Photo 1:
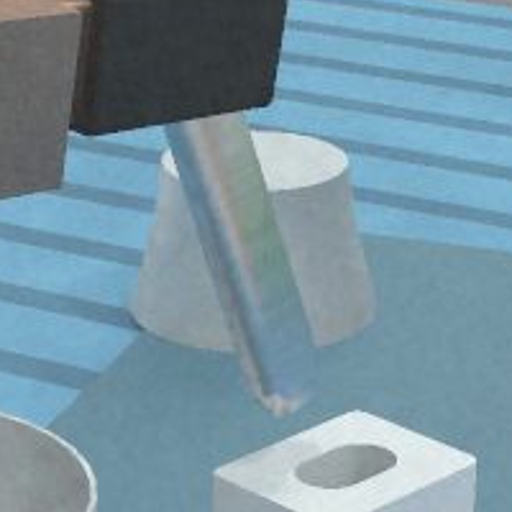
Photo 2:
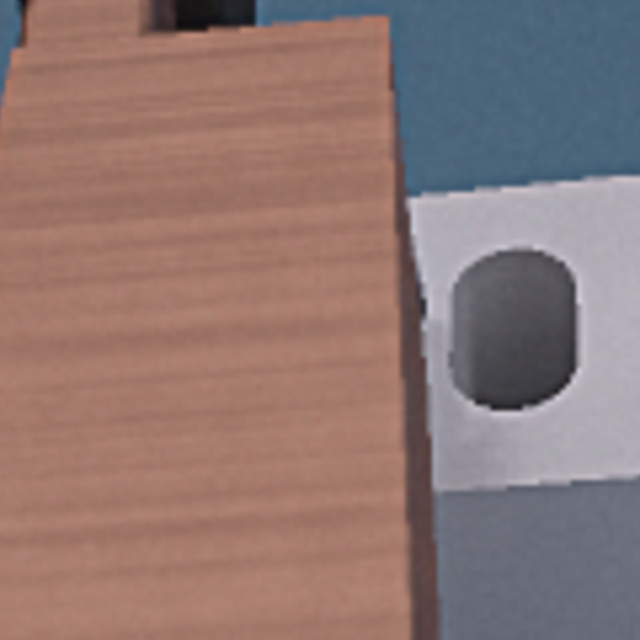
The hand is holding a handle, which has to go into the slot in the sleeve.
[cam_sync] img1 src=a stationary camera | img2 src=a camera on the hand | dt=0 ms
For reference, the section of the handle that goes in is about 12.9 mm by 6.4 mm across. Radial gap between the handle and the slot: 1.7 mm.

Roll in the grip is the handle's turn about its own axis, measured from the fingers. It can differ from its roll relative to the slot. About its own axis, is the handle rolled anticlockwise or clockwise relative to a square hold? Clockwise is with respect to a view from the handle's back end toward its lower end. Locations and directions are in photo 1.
anticlockwise

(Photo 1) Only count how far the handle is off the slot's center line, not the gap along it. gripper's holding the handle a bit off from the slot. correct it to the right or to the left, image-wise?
to the right

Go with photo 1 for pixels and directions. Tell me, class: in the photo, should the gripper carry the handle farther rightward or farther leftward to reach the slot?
It should carry it farther rightward.

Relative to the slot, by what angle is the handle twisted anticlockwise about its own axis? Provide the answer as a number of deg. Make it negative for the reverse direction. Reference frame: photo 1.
8

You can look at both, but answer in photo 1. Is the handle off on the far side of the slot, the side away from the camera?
Yes

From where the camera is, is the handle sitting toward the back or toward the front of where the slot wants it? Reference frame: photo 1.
back

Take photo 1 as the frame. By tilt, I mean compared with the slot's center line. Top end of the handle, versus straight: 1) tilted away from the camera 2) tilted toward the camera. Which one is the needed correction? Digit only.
2

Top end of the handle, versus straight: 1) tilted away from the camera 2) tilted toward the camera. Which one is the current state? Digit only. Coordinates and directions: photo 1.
1
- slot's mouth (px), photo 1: (346, 465)
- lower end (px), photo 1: (293, 405)
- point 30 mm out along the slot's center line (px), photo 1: (352, 261)
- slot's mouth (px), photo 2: (513, 326)
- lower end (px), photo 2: (399, 294)
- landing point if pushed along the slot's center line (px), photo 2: (417, 365)
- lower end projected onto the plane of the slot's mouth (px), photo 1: (292, 455)

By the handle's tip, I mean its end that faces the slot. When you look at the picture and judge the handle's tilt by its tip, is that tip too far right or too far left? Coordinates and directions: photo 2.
The tip is too far right.

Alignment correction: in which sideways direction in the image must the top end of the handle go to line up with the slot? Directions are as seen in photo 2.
Right
